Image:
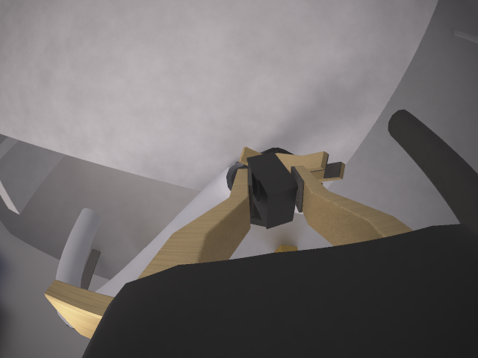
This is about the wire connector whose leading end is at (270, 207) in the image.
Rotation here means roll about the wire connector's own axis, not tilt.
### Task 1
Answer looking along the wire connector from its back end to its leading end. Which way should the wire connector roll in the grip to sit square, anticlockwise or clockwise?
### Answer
clockwise
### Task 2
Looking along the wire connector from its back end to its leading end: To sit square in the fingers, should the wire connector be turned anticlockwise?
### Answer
no
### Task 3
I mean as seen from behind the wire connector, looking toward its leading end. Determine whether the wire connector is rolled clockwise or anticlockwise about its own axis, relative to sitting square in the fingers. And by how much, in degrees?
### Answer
anticlockwise, 16.6°
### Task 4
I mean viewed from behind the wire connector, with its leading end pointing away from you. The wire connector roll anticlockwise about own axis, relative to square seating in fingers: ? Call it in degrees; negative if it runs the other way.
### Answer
16.6
